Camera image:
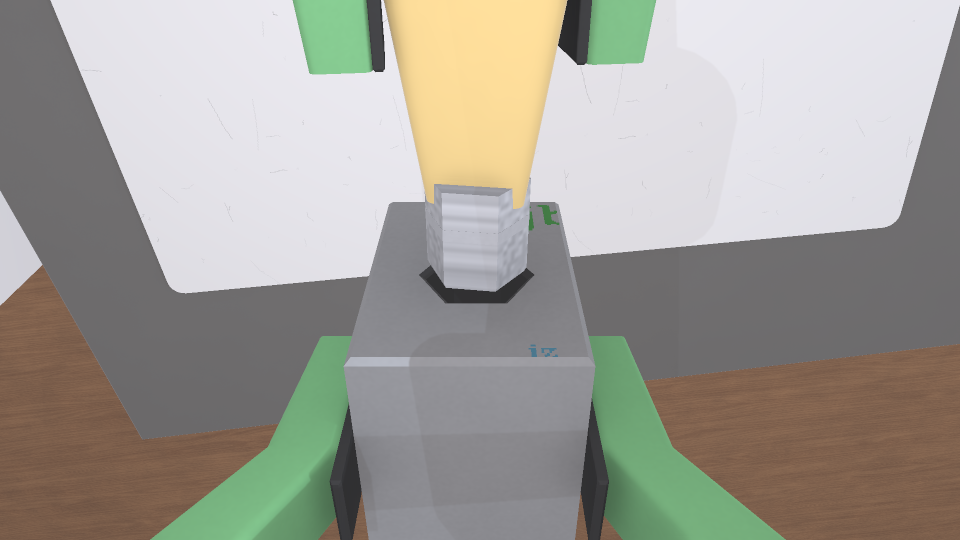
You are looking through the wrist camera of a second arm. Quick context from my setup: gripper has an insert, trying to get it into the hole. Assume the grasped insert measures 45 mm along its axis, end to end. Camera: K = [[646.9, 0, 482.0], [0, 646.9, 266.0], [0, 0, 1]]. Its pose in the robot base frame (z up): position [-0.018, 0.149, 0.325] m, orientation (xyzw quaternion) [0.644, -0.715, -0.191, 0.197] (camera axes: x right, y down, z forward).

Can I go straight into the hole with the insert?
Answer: No. Roll the insert 8 degrees counterclockwise, as seen from its rear end. Then guide it straight in.
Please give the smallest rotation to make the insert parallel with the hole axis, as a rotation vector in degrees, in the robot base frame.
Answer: [0, 0, 0]
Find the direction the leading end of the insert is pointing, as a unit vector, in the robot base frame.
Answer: [-0.99, 0.10, 0.01]
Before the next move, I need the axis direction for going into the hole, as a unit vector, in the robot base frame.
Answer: [-1.00, 0.09, 0.01]
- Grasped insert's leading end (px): (476, 267)
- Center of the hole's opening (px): (476, 274)
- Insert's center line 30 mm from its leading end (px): (477, 54)
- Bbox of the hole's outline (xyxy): [428, 252, 525, 299]
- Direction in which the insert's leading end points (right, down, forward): [-0.01, 0.85, 0.52]
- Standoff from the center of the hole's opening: 1.3 mm
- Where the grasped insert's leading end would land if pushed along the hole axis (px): (476, 274)
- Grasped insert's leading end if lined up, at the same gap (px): (476, 267)
